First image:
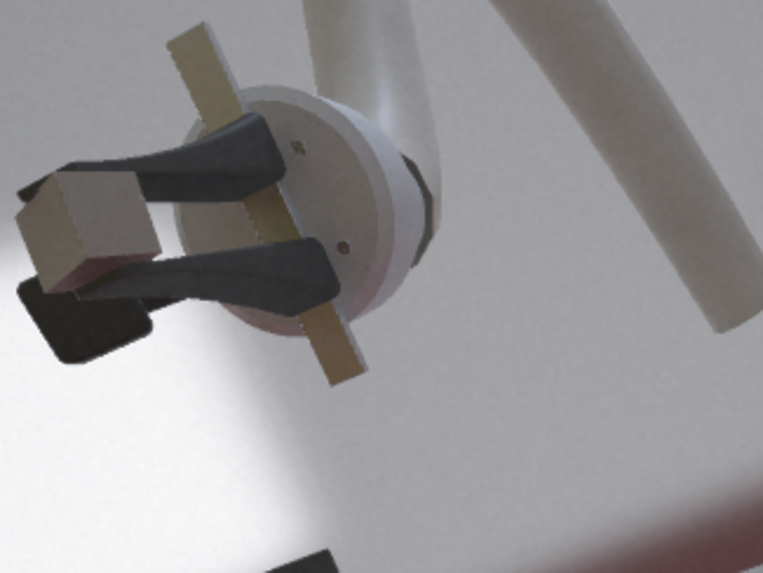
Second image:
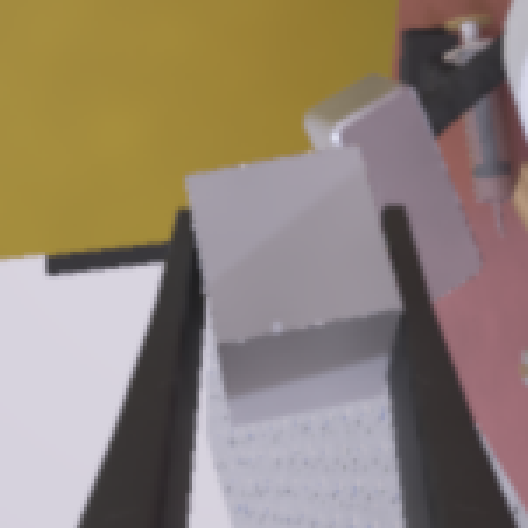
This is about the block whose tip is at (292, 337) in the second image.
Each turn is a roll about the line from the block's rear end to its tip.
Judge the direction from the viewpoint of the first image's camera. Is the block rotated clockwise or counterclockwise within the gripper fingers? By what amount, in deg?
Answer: 11° clockwise

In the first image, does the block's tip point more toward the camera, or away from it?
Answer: toward

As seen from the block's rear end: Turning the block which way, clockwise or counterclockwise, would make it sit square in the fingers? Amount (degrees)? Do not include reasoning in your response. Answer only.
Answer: 11° clockwise

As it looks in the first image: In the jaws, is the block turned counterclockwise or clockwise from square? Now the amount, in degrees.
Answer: 11° clockwise

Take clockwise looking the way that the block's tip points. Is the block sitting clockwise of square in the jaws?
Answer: no
